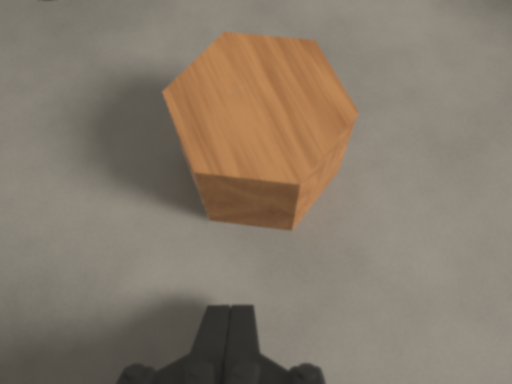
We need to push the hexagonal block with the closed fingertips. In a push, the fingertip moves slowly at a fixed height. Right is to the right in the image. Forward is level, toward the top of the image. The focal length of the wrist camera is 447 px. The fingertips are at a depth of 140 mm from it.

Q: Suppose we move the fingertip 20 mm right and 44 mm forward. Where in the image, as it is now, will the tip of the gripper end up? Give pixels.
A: [291, 198]

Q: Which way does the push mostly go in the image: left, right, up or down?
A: up

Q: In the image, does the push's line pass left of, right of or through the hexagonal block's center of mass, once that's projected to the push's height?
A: Right of it

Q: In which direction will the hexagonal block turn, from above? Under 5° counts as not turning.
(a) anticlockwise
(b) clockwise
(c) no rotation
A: a
